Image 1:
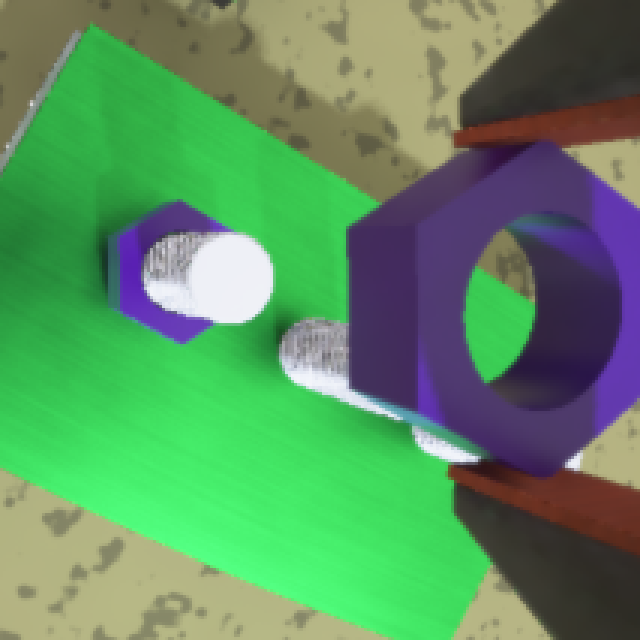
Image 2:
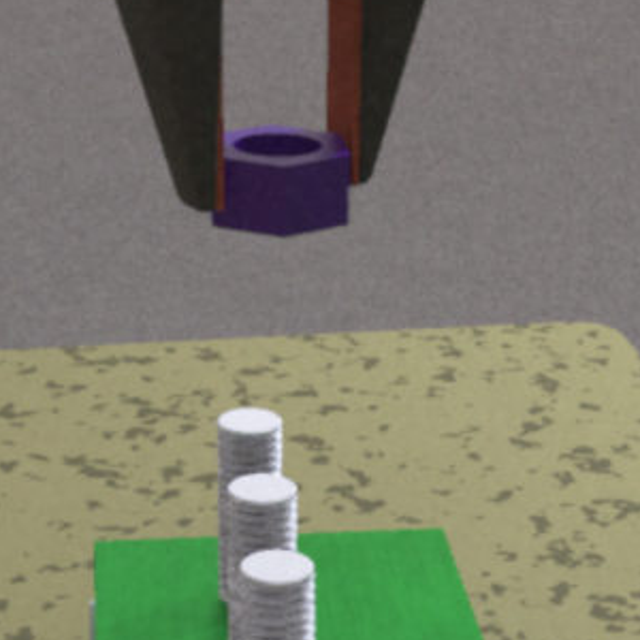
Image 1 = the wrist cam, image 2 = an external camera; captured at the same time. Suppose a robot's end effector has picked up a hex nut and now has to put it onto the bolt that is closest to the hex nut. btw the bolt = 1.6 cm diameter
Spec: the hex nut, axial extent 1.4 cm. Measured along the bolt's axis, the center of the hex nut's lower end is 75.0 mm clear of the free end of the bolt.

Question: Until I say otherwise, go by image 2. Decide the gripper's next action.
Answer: It's lined up and straight, so guide it straight on.
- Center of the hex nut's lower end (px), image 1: [465, 302]
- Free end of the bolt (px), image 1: [232, 278]
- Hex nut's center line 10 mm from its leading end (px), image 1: [524, 309]
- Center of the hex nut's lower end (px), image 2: [277, 214]
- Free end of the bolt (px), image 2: [277, 565]
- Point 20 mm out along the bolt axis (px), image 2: [277, 477]
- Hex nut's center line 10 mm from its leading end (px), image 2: [277, 163]
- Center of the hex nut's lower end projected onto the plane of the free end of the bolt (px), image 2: [277, 566]
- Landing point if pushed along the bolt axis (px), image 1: [230, 277]
